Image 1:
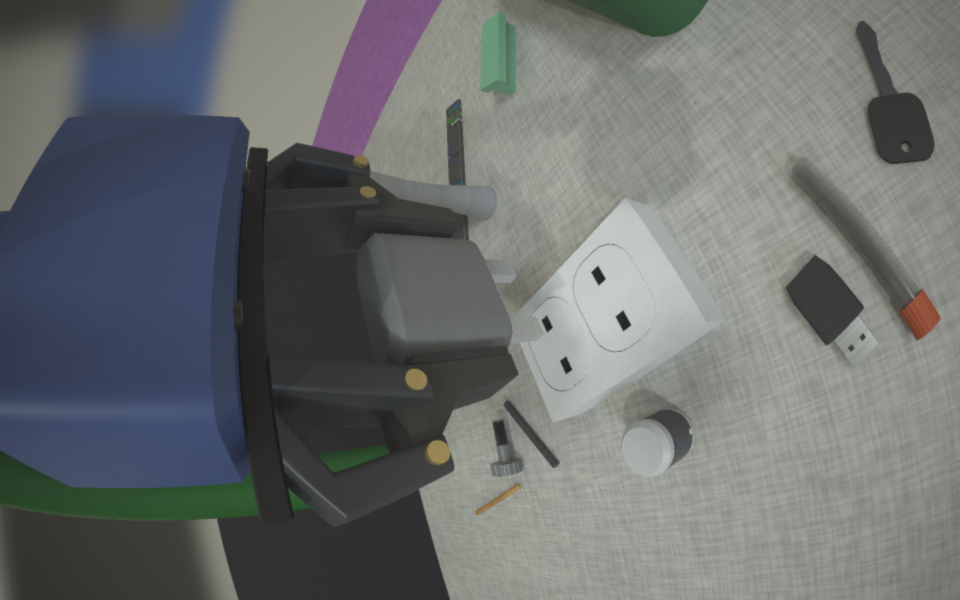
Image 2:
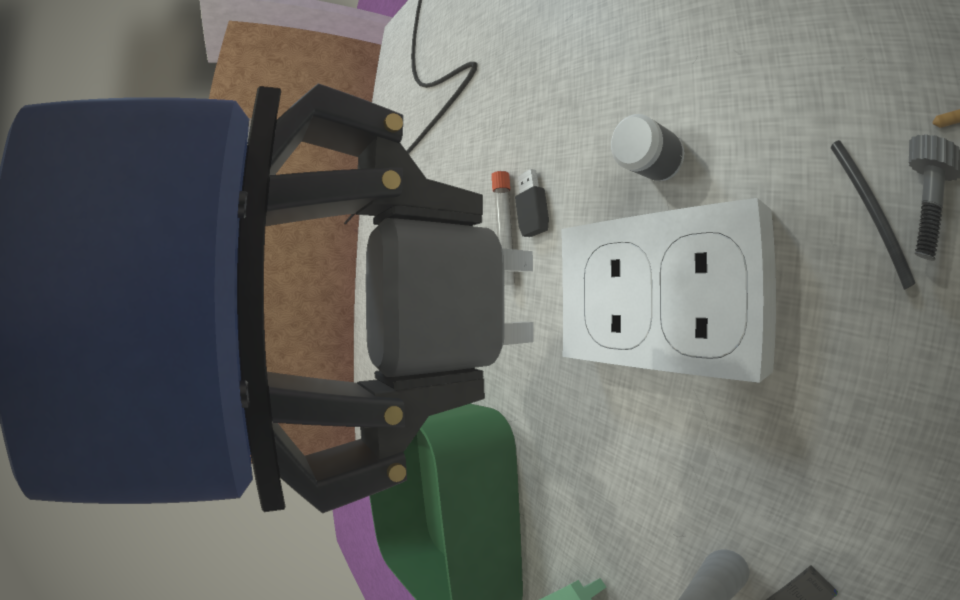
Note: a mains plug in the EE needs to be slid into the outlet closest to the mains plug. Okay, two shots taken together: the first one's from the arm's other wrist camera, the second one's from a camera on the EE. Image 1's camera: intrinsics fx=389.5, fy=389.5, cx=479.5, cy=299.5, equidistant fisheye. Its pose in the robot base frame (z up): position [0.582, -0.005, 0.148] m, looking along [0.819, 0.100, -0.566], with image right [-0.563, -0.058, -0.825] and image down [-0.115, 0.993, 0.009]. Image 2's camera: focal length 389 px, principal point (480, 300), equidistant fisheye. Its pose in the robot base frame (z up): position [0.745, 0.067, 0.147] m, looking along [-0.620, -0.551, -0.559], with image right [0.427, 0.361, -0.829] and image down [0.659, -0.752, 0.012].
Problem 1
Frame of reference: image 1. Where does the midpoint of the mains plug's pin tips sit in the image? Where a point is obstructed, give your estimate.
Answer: (524, 299)
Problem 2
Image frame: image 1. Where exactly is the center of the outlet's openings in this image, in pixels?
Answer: (610, 297)
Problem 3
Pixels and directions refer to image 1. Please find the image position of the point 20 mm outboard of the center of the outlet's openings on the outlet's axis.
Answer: (578, 297)
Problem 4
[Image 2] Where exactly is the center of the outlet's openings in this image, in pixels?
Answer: (616, 296)
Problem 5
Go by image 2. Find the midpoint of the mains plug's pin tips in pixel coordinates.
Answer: (530, 296)
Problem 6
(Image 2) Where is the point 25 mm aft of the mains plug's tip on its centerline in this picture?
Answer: (461, 297)
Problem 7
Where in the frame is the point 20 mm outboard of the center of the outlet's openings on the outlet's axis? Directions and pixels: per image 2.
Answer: (583, 296)
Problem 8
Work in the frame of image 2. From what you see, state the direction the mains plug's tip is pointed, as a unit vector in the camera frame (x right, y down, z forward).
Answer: [0.83, -0.01, 0.56]
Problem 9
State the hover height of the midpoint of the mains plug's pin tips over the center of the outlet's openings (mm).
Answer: 46.1 mm
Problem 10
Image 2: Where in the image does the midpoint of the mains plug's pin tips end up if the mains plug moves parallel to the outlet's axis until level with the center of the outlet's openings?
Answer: (616, 296)
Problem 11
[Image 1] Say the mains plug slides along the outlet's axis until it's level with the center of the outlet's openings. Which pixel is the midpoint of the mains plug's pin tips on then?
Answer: (610, 298)
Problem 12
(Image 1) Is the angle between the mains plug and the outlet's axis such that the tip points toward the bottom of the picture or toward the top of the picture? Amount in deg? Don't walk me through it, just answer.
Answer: 0 deg
